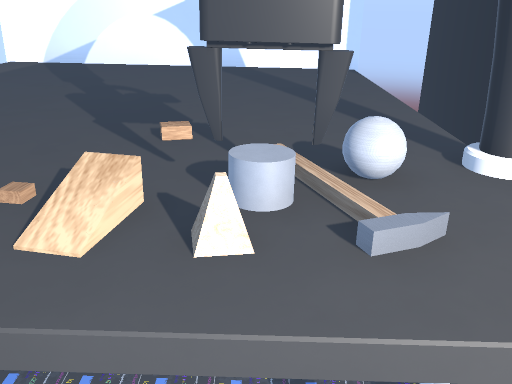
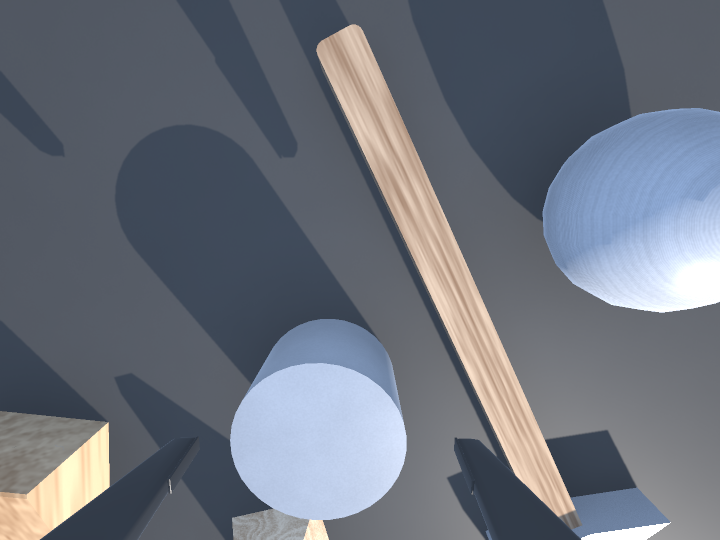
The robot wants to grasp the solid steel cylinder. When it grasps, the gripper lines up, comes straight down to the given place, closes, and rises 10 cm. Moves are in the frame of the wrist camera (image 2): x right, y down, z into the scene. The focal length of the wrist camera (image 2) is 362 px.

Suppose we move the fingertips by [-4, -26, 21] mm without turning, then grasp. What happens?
A finger catches its edge, and pushes it aside.

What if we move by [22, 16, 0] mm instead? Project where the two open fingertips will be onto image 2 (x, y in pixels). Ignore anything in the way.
[266, 490] and [521, 491]

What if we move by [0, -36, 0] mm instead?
[199, 331] and [454, 333]

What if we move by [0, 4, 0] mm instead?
[199, 454] and [454, 455]
